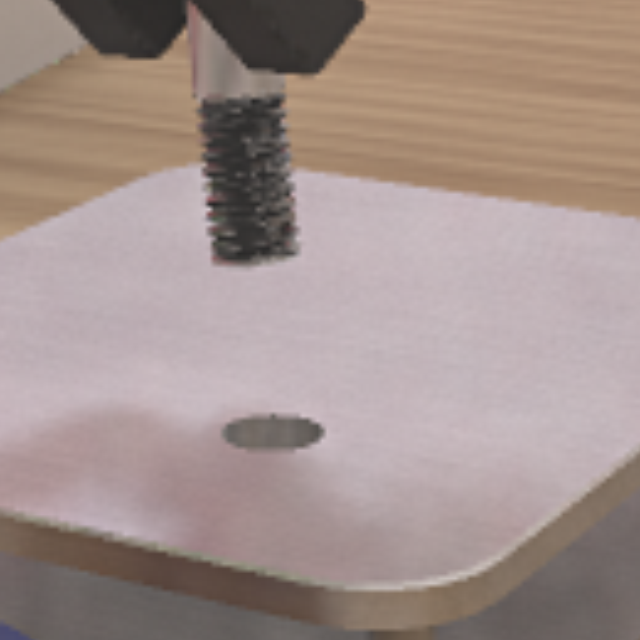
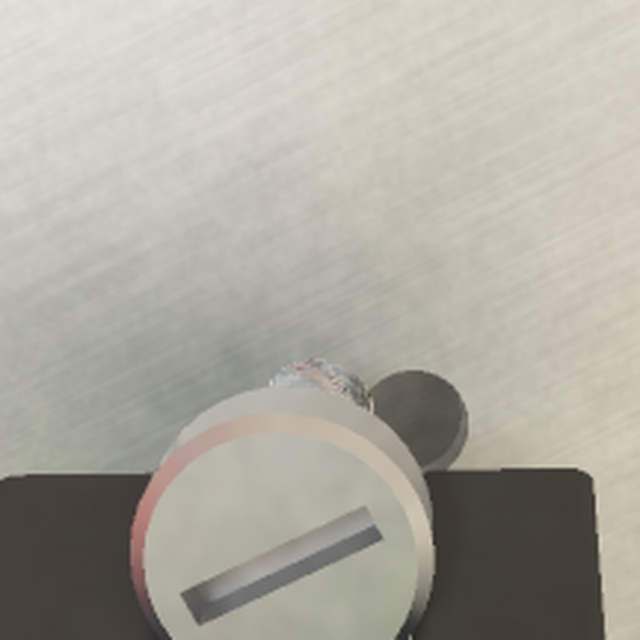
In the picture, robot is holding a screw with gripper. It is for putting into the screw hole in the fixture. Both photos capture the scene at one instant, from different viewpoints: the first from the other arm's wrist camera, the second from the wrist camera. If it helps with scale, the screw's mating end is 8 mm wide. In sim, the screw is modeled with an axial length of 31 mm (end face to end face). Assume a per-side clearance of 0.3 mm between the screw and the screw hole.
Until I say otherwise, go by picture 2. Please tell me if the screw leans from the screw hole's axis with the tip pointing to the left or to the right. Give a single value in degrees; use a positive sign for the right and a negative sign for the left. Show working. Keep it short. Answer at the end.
Tip at (317, 415)
30 mm back along its center line: (282, 560)
If it were straight, that would be at (358, 555)
The difference has a component of 76.5 px to the left
At about 19.98 px/mm, that's 76.5 / 19.98 = 3.8 mm
Its back end leans asin(3.8 / 30) = 7° that way, so its tip points to the right
Answer: 7

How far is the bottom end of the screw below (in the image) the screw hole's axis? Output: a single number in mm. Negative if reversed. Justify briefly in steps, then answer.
Tip at (317, 415), screw hole at (412, 426)
Gap along the axis ≈ 12.4 mm
Pushed straight in, it lands at (305, 376)
Its miss has a component of 52.7 px toward the top of the picture
Scale that way ≈ 13.18 px/mm
Offset = 52.7 / 13.18 = 4.0 mm
Answer: -4.0
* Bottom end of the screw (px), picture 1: (255, 258)
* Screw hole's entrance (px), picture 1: (272, 432)
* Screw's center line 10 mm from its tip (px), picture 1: (244, 141)
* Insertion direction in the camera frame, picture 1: [0.02, 0.96, 0.28]
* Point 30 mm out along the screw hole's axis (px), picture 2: (475, 549)
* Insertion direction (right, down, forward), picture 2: [-0.11, -0.34, 0.93]
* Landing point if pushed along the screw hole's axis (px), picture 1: (258, 396)

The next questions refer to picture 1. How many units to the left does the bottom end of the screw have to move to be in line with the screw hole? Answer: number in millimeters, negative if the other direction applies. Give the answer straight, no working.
-1.2

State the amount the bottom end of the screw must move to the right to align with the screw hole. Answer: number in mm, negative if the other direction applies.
1.2
